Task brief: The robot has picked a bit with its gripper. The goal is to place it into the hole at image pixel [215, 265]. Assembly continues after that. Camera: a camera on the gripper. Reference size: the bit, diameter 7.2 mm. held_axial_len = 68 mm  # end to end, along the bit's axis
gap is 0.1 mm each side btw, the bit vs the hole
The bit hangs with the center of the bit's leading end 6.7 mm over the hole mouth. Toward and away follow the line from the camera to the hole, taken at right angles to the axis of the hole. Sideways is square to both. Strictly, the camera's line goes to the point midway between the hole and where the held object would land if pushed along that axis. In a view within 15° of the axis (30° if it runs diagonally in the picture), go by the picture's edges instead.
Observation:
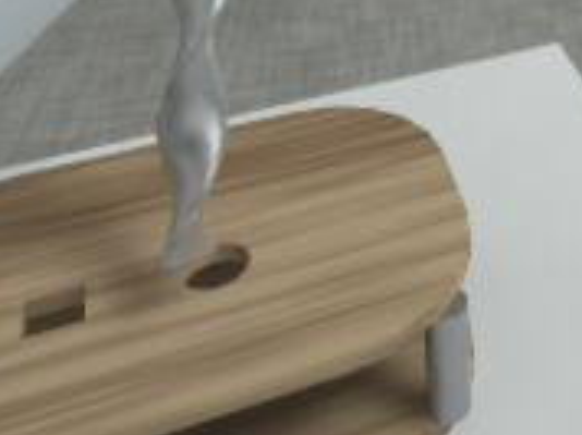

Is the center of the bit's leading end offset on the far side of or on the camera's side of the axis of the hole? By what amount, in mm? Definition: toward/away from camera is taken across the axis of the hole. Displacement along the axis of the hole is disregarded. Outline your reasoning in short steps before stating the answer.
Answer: Bottom at [186, 258], hole at [215, 265]
Gap along the axis ≈ 6.7 mm
Pushed straight in, it lands at [191, 310]
Its miss has a component of 37.1 px towards the camera
Scale that way ≈ 5.99 px/mm
Offset = 37.1 / 5.99 = 6.2 mm
=> 6.2 mm to the camera's side
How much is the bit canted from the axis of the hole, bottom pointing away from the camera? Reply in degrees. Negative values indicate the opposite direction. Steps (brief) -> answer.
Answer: If it were straight, the bit would be seen about 53° from end-on
It's seen about 73° from end-on
Its tail end leans 73 - 53 = 20° away from the camera, so its bottom points towards the camera
=> -20
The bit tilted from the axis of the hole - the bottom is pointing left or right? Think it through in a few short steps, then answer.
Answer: Bottom at [186, 258]
20 mm back along its center line: [194, 67]
If it were straight, that would be at [169, 95]
The difference has a component of 27.9 px right
At about 10.5 px/mm, that's 27.9 / 10.5 = 2.7 mm
Its tail end leans asin(2.7 / 20) = 8° that way, so its bottom points left
=> left
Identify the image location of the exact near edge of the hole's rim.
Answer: [217, 287]
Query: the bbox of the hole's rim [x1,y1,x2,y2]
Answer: [179, 243, 250, 289]
